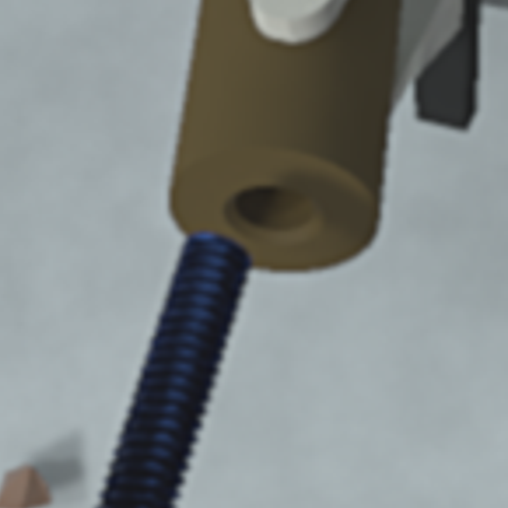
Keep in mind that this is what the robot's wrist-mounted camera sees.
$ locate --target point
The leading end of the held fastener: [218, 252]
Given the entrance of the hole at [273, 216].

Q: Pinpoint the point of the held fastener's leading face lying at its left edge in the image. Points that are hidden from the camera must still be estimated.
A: [183, 242]
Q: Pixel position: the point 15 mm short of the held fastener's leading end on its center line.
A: [178, 378]
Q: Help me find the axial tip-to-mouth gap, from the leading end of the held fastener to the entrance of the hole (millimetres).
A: 12
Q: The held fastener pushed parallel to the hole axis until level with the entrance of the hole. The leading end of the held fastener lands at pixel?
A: [232, 158]
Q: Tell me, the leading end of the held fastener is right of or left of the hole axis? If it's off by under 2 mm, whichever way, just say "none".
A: left
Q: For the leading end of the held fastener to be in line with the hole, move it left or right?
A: right
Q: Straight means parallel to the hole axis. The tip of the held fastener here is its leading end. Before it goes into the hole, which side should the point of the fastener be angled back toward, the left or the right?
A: It should be angled back toward the left.
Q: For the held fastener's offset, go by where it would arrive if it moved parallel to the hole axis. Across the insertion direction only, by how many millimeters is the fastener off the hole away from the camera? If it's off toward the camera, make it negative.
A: -10 mm
